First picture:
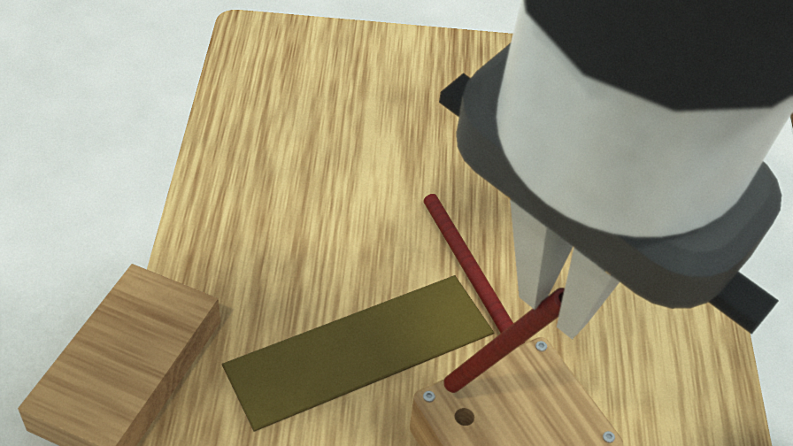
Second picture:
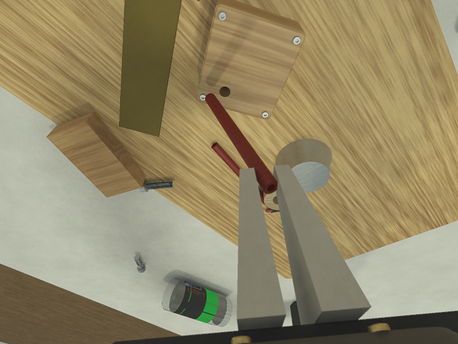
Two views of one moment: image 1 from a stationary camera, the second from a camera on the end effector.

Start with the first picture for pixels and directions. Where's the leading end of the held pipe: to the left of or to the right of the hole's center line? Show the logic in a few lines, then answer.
Tip at [452, 383], hole at [464, 416]
Gap along the axis ≈ 12.5 mm
Pushed straight in, it lands at [449, 400]
Its miss has a component of 18.2 px left
Scale that way ≈ 2.47 px/mm
Offset = 18.2 / 2.47 = 7.4 mm
So: Left
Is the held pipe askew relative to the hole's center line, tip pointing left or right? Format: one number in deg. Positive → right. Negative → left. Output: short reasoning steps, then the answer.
Tip at [452, 383]
50 mm back along its center line: [505, 343]
If it were straight, that would be at [466, 309]
The difference has a component of 44.6 px right
At about 2.78 px/mm, that's 44.6 / 2.78 = 16.0 mm
Its back end leans asin(16.0 / 50) = 19° that way, so its tip points left
So: -19
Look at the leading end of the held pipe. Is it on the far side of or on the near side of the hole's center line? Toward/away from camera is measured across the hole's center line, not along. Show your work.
The first picture: tip at [452, 383], hole at [464, 416]
The second picture: tip at [210, 98], hole at [224, 91]
Let g be the gap along the axis, d the offset away from the first picture's camera, and s the offset to the right in the first picture
s ≈ -7.4 mm
In the first picture it looks 11.7 mm out along the axis: 0.52 g + 0.85 d + 0.01 s = 11.7
In the second picture it looks 5.4 mm out along the axis: 0.43 g - 0.69 d - 0.57 s = 5.4
Solving: g = 12.6 mm, d = 6.1 mm
So: Far side
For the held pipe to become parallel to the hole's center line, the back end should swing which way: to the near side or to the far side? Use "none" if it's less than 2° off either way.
Far side
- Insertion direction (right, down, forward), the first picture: [-0.06, 0.66, 0.75]
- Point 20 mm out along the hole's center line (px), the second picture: [223, 105]
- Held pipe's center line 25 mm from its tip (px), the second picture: [221, 114]
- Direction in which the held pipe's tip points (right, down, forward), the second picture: [-0.33, -0.61, 0.72]
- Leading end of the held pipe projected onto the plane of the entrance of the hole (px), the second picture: [211, 90]
